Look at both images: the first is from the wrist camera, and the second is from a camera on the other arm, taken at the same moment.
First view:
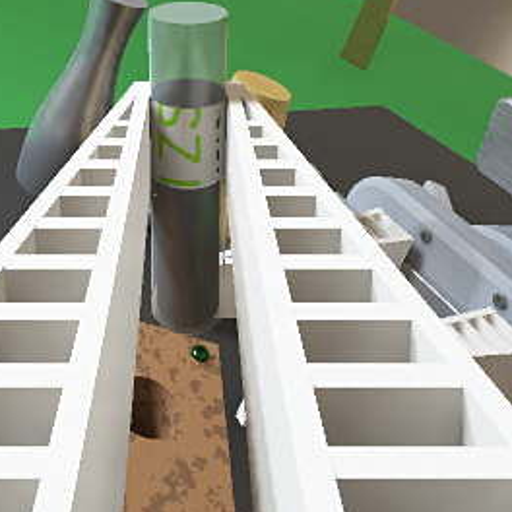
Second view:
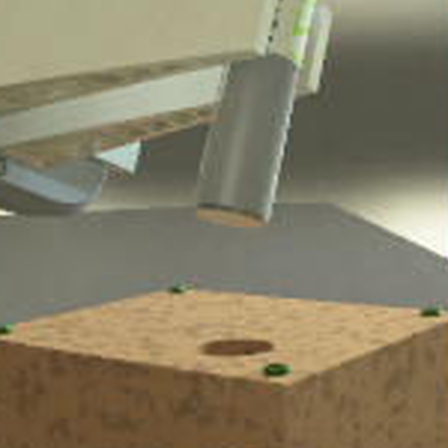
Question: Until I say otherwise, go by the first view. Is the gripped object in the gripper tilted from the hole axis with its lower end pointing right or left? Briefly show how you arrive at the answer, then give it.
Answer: Lower end at (188, 311)
50 mm back along its center line: (188, 80)
If it were straight, that would be at (280, 96)
The difference has a component of 89.4 px left
At about 5.31 px/mm, that's 89.4 / 5.31 = 16.8 mm
Its tail end leans asin(16.8 / 50) = 20° that way, so its lower end points right
So: right
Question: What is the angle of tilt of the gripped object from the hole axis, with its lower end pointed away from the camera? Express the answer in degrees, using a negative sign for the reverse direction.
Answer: 6
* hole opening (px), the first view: (146, 406)
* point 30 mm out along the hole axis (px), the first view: (196, 288)
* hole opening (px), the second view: (235, 347)
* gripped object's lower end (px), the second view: (229, 219)
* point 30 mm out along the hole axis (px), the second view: (229, 190)
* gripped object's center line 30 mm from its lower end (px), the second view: (260, 71)
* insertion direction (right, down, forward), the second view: [0.01, 0.99, 0.17]
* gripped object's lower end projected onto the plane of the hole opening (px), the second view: (234, 347)
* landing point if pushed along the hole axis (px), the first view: (147, 407)
